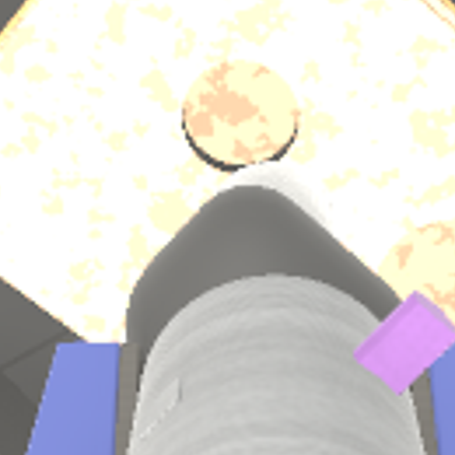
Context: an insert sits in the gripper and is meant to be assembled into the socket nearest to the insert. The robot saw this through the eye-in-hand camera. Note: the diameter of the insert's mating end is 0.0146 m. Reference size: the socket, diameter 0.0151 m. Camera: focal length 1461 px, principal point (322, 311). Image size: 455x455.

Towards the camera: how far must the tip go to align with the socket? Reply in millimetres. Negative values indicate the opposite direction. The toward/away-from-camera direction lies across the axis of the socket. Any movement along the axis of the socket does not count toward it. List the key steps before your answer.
Tip at (271, 222), socket at (240, 118)
Gap along the axis ≈ 24.5 mm
Pushed straight in, it lands at (269, 156)
Its miss has a component of 38.4 px farther from the camera
Scale that way ≈ 7.51 px/mm
Offset = 38.4 / 7.51 = 5.1 mm
So: 5.1
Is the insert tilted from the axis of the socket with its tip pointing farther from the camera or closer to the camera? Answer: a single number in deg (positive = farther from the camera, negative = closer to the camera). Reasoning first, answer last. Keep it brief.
If it were straight, the insert would be seen about 20° from end-on
It's seen about 18° from end-on
Its back end leans 20 - 18 = 2° closer to the camera, so its tip points farther from the camera
So: 2
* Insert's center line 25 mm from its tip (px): (272, 299)
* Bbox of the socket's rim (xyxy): [181, 60, 299, 174]
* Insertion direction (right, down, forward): [-0.04, -0.40, 0.92]
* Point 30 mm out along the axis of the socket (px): (237, 195)
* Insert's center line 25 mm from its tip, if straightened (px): (273, 309)
